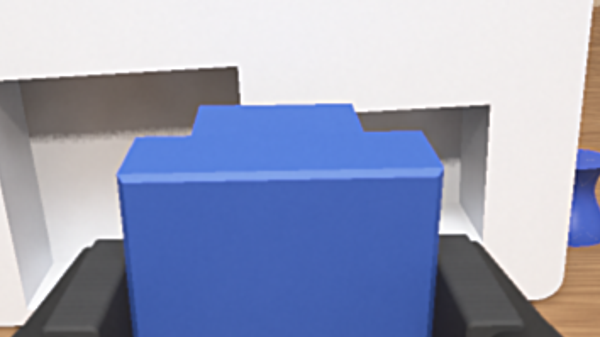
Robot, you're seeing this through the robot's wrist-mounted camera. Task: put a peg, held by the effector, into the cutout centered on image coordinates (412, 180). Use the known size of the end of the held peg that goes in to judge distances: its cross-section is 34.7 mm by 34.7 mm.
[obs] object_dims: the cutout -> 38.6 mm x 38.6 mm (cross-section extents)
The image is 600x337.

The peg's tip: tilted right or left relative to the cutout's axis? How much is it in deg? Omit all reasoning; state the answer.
left, 0.5°
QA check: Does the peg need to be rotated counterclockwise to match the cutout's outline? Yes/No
Yes
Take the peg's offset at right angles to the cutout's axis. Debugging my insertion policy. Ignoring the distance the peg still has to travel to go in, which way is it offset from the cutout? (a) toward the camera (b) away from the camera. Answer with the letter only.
a
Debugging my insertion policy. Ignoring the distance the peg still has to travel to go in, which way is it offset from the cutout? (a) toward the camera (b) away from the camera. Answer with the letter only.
a
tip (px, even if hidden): (276, 174)
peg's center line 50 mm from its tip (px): (280, 268)
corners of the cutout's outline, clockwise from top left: (337, 113), (490, 104), (482, 242), (340, 250)
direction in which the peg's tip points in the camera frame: [0.00, -0.41, 0.91]
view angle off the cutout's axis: 22.5°
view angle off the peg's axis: 19.7°
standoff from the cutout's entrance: 1.85 cm
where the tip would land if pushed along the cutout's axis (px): (276, 150)
